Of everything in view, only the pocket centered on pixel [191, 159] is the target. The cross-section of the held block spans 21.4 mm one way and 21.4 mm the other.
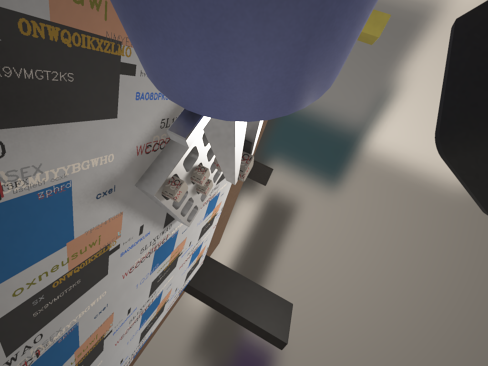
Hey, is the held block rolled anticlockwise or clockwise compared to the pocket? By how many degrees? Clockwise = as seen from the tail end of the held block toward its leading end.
Anticlockwise, 1.8 degrees
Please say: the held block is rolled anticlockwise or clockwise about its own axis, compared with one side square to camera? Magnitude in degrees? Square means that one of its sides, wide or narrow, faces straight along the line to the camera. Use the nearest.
Clockwise, 23.2 degrees
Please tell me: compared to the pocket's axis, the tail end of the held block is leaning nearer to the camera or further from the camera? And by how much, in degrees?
Nearer, 0.2 degrees
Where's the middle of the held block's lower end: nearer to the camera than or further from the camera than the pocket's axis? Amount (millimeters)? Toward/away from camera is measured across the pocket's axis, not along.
Unclear from this view: somewhere between 44.0 mm nearer and 32.0 mm nearer. I'd look again from closer, or from another side.
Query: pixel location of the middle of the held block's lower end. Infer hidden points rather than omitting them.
[220, 156]
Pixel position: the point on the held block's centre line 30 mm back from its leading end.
[248, 169]
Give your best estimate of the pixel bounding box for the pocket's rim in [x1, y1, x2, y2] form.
[181, 143, 199, 173]
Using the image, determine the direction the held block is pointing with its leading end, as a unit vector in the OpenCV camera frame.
[-0.89, -0.42, 0.16]
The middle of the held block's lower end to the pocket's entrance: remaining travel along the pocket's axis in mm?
40.7 mm
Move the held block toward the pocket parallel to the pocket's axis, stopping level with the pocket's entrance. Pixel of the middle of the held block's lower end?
[183, 138]
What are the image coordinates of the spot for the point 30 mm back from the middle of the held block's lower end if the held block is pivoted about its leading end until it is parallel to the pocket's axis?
[248, 169]
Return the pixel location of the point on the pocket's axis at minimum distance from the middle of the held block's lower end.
[222, 174]
